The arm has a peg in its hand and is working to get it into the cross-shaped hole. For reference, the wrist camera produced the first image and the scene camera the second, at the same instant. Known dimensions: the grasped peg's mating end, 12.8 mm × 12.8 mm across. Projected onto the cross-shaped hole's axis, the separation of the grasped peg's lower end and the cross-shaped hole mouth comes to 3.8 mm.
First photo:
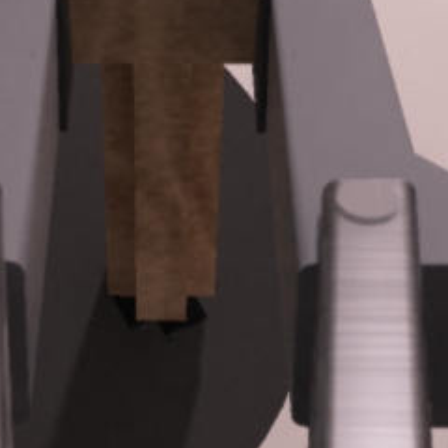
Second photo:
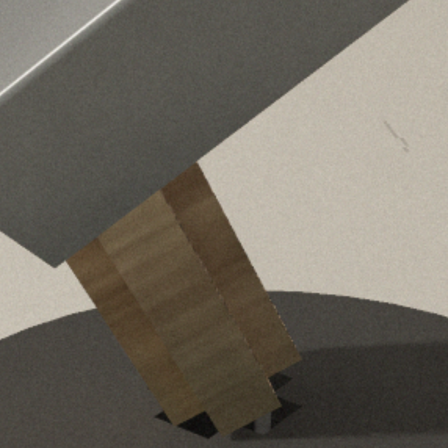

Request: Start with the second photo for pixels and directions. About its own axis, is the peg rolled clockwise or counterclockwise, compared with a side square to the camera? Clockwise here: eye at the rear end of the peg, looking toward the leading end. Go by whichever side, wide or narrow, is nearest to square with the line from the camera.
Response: clockwise

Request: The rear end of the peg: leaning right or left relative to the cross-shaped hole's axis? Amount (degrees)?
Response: 18° left

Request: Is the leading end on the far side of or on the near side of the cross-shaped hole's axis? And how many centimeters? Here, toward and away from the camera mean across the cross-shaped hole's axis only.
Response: 0.1 cm to the near side

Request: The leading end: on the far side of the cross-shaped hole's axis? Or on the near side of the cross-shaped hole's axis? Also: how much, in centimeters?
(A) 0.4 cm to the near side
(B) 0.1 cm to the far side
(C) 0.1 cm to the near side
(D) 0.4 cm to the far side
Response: C

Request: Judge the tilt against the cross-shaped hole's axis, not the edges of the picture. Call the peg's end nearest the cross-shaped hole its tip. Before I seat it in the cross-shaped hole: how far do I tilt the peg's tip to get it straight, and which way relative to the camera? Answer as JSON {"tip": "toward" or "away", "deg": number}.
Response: {"tip": "toward", "deg": 26}
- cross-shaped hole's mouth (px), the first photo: [161, 282]
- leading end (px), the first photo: [161, 275]
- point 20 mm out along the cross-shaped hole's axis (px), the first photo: [215, 258]
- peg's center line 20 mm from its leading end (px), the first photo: [162, 172]
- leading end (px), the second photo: [226, 369]
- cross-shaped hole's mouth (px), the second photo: [224, 397]
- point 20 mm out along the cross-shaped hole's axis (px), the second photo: [225, 198]
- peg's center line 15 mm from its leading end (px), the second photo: [170, 275]
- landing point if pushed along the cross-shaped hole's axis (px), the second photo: [226, 405]
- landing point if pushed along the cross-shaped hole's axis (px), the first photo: [152, 279]
